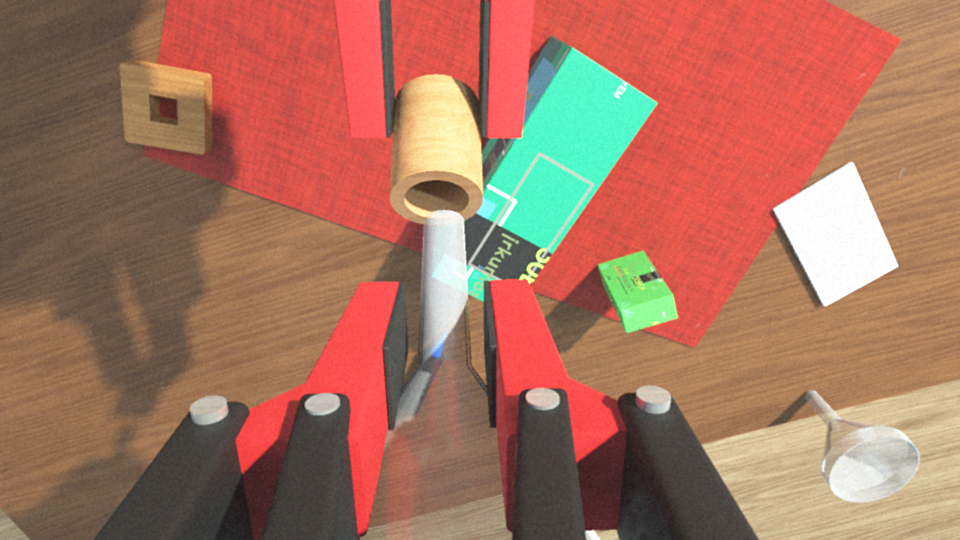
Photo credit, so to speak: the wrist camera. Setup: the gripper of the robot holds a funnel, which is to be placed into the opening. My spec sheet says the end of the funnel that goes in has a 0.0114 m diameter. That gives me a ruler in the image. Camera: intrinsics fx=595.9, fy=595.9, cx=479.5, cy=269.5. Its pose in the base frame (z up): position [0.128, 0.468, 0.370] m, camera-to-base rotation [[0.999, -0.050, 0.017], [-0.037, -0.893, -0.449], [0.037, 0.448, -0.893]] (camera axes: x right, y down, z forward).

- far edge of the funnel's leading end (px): x=443, y=228
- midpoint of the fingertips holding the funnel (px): x=445, y=316
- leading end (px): x=443, y=219
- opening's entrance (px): x=436, y=199
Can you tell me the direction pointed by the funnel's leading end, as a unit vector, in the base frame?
[0.02, 0.64, -0.77]
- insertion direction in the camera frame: [-0.03, -0.87, 0.48]
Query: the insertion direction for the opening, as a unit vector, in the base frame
[0.02, 0.56, -0.83]
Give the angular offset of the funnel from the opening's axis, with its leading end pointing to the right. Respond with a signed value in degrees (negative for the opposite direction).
0
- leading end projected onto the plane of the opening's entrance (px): x=443, y=200
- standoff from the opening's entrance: 5.5 mm
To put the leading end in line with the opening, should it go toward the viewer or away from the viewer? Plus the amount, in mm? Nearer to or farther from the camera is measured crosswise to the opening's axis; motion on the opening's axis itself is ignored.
0.1 mm toward
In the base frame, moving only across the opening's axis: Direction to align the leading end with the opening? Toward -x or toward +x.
-x
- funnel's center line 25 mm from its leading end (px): x=444, y=322
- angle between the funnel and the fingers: 46°
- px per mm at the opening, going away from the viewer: 2.5
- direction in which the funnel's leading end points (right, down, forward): [-0.03, -0.92, 0.40]
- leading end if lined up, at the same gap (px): x=436, y=219
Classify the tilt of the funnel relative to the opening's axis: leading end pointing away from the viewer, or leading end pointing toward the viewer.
toward
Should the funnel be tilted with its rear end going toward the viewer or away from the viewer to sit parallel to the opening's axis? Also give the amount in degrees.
5° toward
